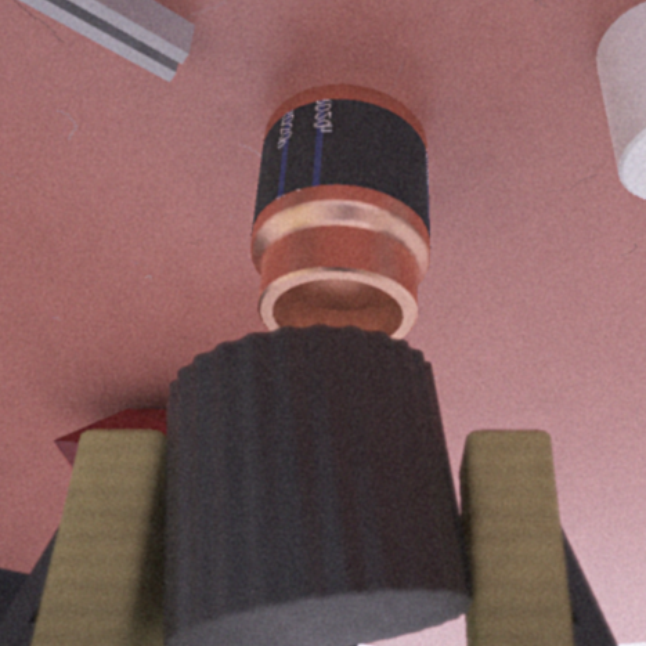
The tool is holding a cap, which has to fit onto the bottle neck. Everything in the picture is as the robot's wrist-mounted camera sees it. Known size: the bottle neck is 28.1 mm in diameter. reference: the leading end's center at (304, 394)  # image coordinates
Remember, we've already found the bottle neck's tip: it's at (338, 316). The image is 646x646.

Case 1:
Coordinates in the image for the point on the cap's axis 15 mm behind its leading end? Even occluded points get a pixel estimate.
(314, 503)

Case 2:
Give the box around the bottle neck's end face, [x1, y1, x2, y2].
[261, 271, 414, 353]

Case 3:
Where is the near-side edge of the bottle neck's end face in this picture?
(342, 272)

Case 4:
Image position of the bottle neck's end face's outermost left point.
(260, 311)

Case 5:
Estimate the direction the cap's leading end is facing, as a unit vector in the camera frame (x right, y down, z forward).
[-0.14, -0.86, 0.49]

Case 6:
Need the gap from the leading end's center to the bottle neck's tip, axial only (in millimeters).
25.6

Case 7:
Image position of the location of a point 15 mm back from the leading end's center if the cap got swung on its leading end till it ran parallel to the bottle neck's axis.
(296, 504)

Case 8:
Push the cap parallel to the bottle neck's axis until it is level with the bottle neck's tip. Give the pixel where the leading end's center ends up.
(315, 240)

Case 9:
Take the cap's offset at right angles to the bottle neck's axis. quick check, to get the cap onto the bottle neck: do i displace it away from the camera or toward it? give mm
away from the camera, 21.1 mm

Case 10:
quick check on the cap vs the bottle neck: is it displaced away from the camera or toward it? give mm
toward the camera, 21.1 mm

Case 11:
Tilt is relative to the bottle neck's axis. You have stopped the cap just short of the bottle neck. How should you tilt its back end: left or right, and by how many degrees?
Left, 8.1°

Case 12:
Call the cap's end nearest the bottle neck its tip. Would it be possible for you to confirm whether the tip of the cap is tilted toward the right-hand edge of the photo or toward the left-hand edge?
It is tilted toward the left-hand edge.

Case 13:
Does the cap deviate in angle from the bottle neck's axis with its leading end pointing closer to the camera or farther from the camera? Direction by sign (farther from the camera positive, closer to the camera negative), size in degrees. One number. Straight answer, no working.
+1.0

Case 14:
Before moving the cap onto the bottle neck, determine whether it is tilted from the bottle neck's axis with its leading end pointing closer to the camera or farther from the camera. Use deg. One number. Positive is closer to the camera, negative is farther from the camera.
-1.0
